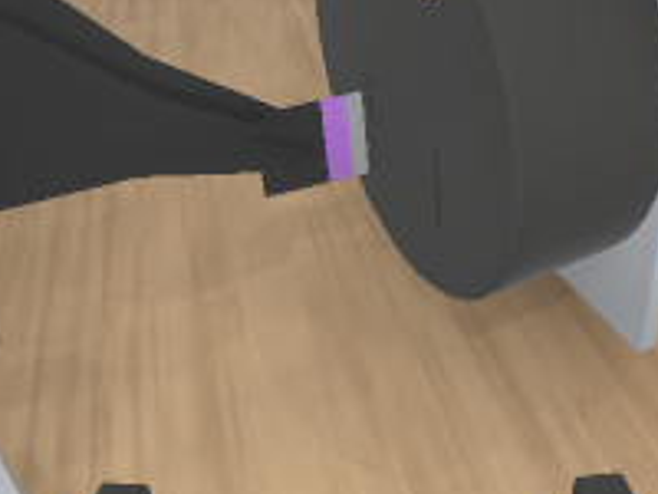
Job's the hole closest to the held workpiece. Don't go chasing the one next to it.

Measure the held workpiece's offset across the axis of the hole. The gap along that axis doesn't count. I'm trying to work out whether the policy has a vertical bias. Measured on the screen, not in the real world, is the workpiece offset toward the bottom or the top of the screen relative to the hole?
Bottom

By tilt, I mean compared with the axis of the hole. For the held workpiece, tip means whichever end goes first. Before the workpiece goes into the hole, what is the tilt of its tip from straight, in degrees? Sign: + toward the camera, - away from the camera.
+4°

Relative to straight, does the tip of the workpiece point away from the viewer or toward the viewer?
toward

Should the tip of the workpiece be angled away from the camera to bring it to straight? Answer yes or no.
yes
